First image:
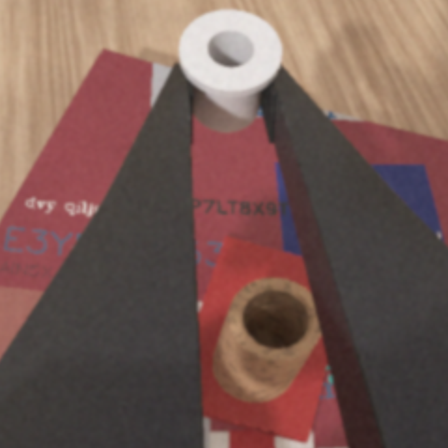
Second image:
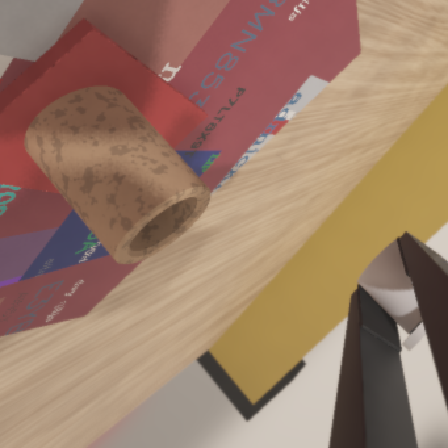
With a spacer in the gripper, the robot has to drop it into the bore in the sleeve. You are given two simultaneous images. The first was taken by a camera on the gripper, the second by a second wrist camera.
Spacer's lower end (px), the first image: (225, 103)
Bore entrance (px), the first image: (276, 317)
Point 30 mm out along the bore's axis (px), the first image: (310, 243)
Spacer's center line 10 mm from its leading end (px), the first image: (228, 73)
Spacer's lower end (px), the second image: (378, 260)
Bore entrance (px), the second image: (167, 226)
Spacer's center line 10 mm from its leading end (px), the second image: (411, 293)
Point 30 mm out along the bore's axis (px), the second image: (279, 357)
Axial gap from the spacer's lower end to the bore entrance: 31 mm
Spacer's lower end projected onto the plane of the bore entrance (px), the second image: (286, 165)
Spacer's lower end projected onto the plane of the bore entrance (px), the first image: (207, 193)
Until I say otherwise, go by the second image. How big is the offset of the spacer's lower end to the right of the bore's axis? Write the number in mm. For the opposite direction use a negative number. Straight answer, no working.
26
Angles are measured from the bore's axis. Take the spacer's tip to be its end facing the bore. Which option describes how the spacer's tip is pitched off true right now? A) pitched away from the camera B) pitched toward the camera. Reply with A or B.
A
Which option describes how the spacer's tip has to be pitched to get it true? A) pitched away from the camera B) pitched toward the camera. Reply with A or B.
B
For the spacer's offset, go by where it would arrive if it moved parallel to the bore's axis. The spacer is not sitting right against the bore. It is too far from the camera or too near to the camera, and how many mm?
Too far from the camera, by 22 mm.
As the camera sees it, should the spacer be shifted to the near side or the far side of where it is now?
the near side
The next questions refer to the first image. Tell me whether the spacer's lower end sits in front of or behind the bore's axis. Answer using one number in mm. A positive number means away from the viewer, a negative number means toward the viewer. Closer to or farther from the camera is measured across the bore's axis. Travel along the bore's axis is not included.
26
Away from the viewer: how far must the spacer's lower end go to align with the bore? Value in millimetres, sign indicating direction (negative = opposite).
-26
